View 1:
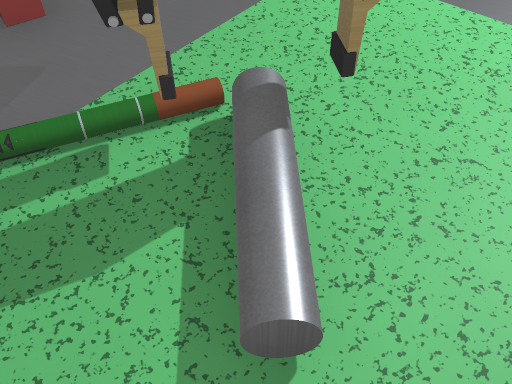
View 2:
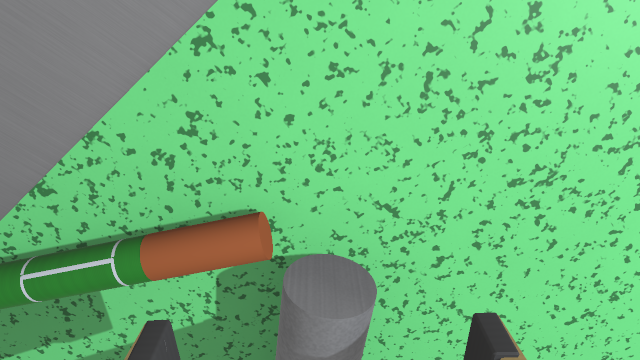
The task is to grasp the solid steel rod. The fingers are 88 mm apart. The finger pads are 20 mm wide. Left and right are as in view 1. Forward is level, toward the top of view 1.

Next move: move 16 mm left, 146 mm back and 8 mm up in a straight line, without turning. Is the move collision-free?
Yes.
